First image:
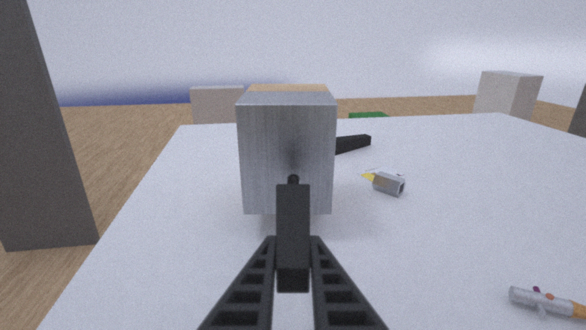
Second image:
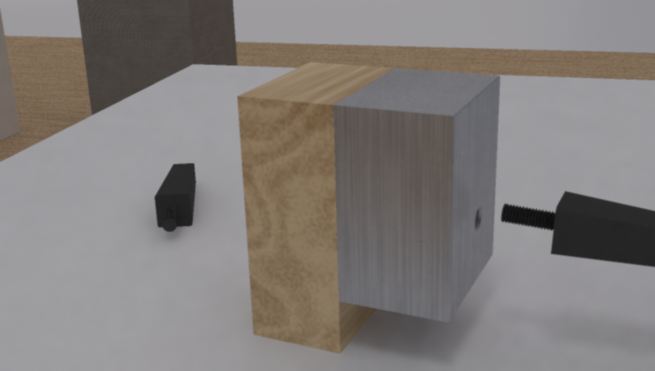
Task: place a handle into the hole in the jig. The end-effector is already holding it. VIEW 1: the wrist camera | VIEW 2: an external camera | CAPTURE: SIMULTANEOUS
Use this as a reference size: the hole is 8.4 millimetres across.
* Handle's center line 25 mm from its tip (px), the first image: (293, 201)
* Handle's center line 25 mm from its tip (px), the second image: (566, 223)
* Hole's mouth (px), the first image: (293, 180)
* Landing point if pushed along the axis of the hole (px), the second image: (478, 209)
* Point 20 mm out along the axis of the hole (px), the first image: (293, 194)
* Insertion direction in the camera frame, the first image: [0.00, -0.39, 0.92]
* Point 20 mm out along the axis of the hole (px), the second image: (527, 225)
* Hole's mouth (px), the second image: (478, 218)
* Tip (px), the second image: (503, 212)
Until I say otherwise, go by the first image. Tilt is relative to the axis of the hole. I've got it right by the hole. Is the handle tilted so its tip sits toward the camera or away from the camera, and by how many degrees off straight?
Tip toward the camera, 2°
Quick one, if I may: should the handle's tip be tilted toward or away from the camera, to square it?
Away
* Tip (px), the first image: (293, 181)
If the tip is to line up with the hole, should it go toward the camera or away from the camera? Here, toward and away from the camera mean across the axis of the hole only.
Away
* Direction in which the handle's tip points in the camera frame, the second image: [-0.91, -0.16, 0.39]
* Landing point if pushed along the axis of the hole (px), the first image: (293, 174)
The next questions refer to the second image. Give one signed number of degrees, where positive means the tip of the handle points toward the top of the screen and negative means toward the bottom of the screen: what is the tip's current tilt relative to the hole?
2
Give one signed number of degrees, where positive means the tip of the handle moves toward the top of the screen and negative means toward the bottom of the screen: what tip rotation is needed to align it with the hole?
-2
